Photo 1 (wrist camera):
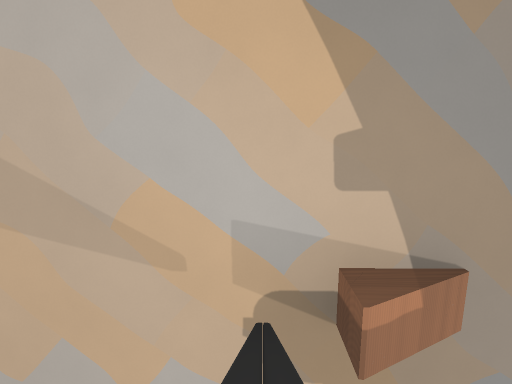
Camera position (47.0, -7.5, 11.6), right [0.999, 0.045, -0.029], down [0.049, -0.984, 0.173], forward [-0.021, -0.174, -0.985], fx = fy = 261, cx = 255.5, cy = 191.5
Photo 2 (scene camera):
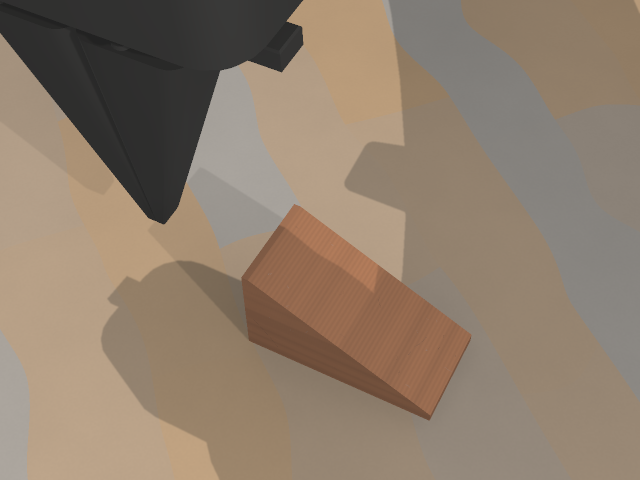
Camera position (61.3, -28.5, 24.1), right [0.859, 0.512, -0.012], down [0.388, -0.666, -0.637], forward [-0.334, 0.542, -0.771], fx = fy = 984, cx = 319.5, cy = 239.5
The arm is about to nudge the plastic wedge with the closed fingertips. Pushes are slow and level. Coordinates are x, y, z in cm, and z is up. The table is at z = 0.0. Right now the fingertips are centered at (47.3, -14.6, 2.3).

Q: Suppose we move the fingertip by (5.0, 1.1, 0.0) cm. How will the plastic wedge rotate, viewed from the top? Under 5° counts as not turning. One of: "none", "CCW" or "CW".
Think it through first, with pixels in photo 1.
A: The push goes from (262, 329) to (392, 311).
In photo 1, it goes mostly right.
The center of mass is at (392, 311). Projected to the push's height, it's at (407, 330).
The push's line passes above the center of mass.
Pushing right, above the center of mass, turns it clockwise.
Answer: CW
